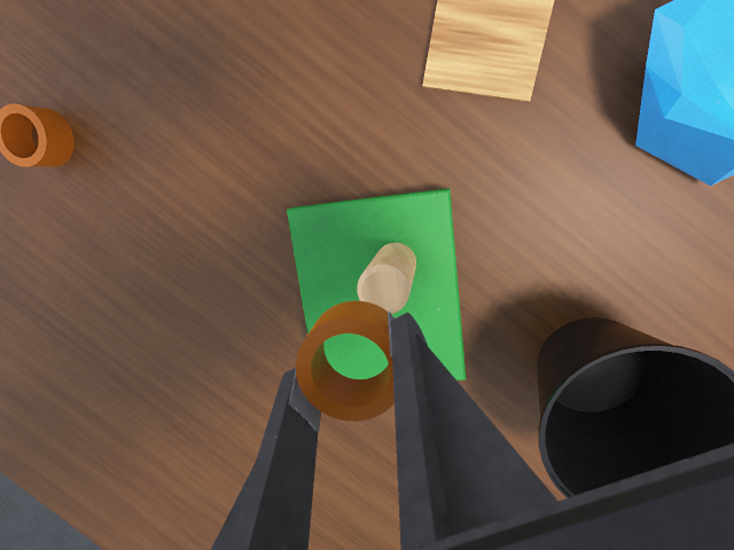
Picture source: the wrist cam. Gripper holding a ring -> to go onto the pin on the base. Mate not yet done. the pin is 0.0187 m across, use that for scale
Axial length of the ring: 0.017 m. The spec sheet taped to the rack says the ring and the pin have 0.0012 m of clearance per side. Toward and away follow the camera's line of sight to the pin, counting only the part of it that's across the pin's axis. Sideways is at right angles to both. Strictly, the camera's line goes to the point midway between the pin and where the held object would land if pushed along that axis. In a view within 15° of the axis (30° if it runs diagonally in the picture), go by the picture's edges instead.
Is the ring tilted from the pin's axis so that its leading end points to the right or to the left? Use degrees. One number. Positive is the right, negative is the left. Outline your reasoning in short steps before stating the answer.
Leading end at (357, 347)
10 mm back along its center line: (353, 360)
If it were straight, that would be at (351, 361)
The difference has a component of 1.4 px to the right
At about 3.57 px/mm, that's 1.4 / 3.57 = 0.4 mm
Its back end leans asin(0.4 / 10) = 2° that way, so its leading end points to the left
Answer: -2
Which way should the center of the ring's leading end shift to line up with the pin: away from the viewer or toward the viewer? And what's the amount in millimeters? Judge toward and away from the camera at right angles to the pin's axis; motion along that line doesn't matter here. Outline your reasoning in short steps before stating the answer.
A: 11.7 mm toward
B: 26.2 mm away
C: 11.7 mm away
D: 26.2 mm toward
Leading end at (357, 347), pin at (382, 291)
Gap along the axis ≈ 23.8 mm
Pushed straight on, it lands at (370, 320)
Its miss has a component of 31.2 px away from the viewer
Scale that way ≈ 2.67 px/mm
Offset = 31.2 / 2.67 = 11.7 mm
Answer: A
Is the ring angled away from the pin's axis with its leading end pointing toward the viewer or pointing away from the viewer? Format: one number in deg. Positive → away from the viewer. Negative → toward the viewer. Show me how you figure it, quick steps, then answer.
If it were straight, the ring would be seen about 26° from end-on
It's seen about 23° from end-on
Its back end leans 26 - 23 = 3° toward the viewer, so its leading end points away from the viewer
Answer: +3
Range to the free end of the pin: 15.0 cm
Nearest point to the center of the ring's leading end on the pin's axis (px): (372, 314)
